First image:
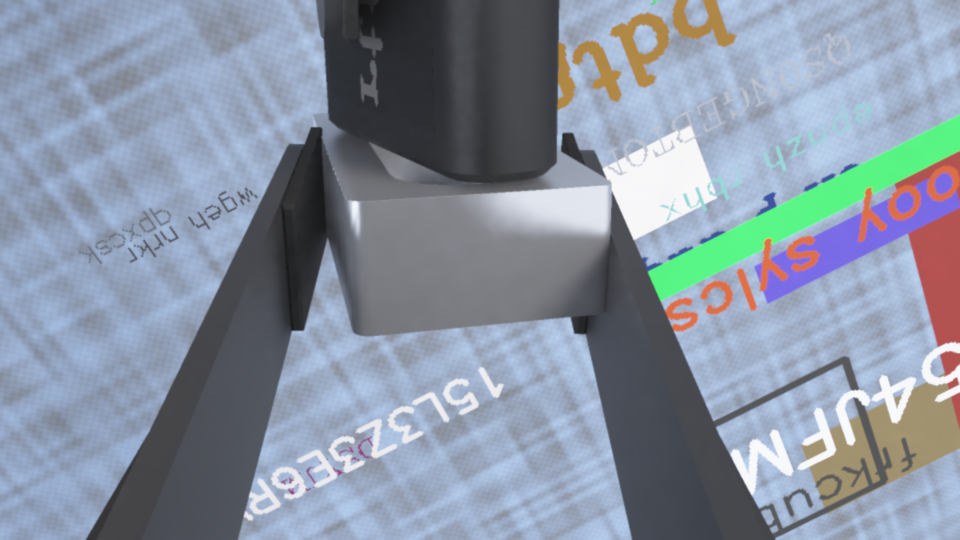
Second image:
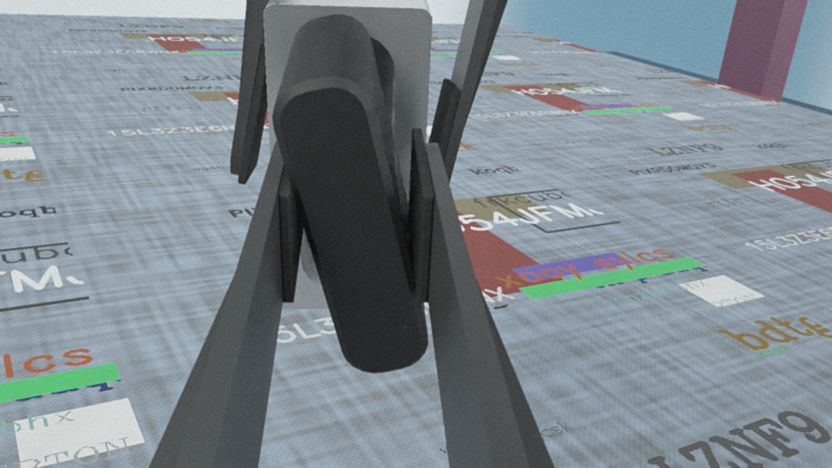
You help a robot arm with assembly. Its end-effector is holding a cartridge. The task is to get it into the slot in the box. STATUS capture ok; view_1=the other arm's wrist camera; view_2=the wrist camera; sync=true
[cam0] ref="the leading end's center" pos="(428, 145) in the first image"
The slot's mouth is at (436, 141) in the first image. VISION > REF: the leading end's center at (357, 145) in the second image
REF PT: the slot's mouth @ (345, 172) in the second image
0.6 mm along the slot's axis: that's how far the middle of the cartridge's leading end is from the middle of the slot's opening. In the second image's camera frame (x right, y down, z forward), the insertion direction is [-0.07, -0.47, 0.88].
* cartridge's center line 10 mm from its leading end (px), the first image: (426, 73)
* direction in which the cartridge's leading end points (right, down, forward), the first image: [0.01, 0.95, 0.31]
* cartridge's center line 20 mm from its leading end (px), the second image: (357, 186)
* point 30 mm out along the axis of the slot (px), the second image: (343, 243)
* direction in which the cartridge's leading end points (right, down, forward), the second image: [-0.07, -0.47, 0.88]
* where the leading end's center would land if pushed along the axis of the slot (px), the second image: (357, 143)
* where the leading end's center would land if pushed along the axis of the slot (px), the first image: (428, 150)

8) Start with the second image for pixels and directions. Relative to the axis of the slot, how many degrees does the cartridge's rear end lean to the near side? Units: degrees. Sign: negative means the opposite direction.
0.0

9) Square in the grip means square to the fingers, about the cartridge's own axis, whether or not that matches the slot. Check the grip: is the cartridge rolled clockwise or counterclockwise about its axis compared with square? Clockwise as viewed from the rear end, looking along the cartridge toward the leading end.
counterclockwise

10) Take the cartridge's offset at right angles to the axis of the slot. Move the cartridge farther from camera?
Yes

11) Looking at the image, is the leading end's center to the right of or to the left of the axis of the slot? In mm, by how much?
right, 2 mm

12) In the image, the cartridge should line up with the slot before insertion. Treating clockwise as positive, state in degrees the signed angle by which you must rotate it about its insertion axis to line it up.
+13.8°

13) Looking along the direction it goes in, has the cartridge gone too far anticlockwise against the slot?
Yes
